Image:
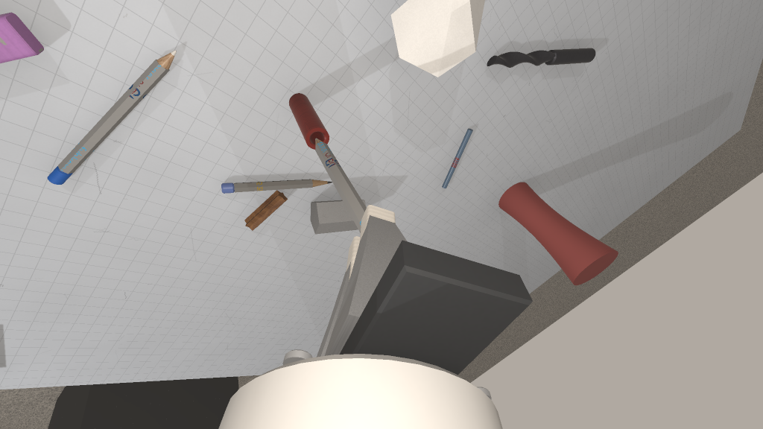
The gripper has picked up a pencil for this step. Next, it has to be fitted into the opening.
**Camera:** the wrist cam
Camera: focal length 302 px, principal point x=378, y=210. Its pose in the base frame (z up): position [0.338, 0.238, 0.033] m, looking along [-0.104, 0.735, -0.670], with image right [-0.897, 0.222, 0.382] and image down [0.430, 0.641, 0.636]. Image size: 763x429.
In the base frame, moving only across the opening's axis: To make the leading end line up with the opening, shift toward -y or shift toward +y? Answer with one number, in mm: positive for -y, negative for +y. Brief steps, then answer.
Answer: Move to the right ≈ 0.7 mm, along [-1.00, -0.04, 0.00]
Move away from the viewer ≈ 0.6 mm, along [-0.04, 1.00, 0.00]
y: 0.7 × -0.04 + 0.6 × 1.0 = 0.6 mm
So: -0.6
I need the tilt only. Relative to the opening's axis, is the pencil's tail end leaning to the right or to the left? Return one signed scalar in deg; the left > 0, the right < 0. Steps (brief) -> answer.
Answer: Leading end at x=316, y=138
50 mm back along its center line: x=343, y=186
If it were straight, that would be at x=342, y=190
The difference has a component of 3.0 px to the right
At about 2.16 px/mm, that's 3.0 / 2.16 = 1.4 mm
Its tail end leans asin(1.4 / 50) = 2° that way, so its leading end points to the left
So: -2
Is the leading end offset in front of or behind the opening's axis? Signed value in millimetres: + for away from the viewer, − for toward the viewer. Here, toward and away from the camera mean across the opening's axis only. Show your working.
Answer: Leading end at x=316, y=138, opening at x=317, y=139
Gap along the axis ≈ 0.2 mm
Pushed straight in, it lands at x=316, y=138
Its miss has a component of 1.0 px toward the viewer
Scale that way ≈ 1.55 px/mm
Offset = 1.0 / 1.55 = 0.6 mm
So: -0.6
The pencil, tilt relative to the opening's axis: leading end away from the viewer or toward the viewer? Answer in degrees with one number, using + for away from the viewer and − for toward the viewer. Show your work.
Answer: Leading end at x=316, y=138
50 mm back along its center line: x=343, y=186
If it were straight, that would be at x=342, y=190
The difference has a component of 2.7 px toward the viewer
At about 1.63 px/mm, that's 2.7 / 1.63 = 1.7 mm
Its tail end leans asin(1.7 / 50) = 2° that way, so its leading end points away from the viewer
So: 2
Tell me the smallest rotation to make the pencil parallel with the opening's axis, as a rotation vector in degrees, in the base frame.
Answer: [-2, 2, 0]
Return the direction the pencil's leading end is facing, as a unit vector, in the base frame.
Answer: [0.03, 0.03, -1.00]
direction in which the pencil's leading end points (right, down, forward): [-0.40, -0.60, 0.69]
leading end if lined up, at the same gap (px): x=317, y=139
